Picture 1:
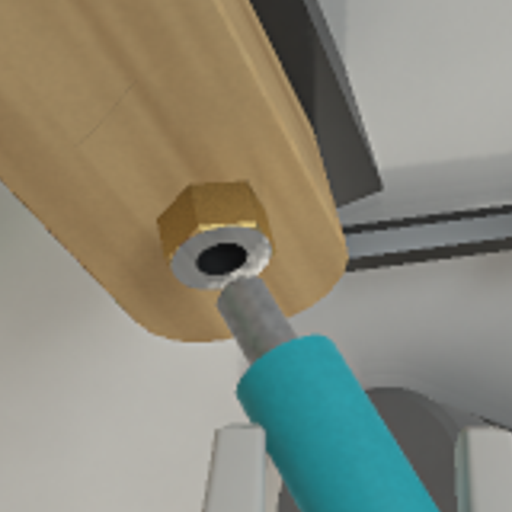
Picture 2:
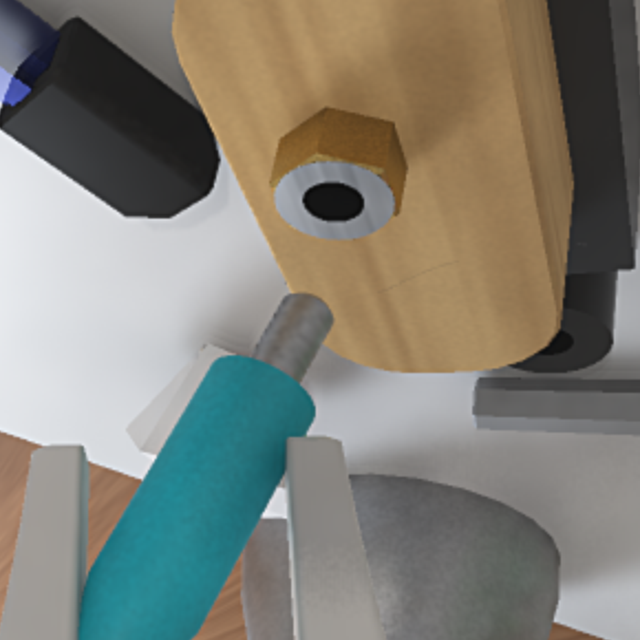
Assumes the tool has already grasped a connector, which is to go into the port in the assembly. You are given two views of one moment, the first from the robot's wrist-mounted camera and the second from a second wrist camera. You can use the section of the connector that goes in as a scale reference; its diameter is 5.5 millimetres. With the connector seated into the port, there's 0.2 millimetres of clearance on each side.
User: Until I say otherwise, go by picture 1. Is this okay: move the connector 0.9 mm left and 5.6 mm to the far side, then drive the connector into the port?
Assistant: Not yet. Tilt the connector's rear end 15 degrees left, pivoting on its tip. Then make that move, and push it straight in.
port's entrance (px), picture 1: (221, 259)
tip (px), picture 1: (237, 289)
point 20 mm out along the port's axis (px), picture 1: (256, 414)
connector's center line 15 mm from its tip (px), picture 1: (304, 403)
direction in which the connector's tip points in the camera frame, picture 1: [-0.42, -0.80, 0.42]
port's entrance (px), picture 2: (333, 202)
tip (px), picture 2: (311, 305)
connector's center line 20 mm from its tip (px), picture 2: (218, 468)
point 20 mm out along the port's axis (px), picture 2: (298, 376)
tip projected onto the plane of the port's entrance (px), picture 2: (324, 238)
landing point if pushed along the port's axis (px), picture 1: (222, 226)
